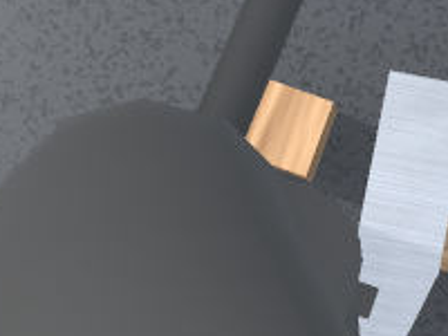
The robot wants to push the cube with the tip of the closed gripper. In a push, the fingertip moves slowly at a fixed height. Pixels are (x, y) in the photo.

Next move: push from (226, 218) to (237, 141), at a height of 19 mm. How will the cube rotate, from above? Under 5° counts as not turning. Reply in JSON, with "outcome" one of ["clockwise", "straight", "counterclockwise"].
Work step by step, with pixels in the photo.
In the photo, it goes mostly up.
The center of mass is at (285, 129).
The push's line passes left of the center of mass.
Pushing up, left of the center of mass, turns it clockwise.
Answer: {"outcome": "clockwise"}
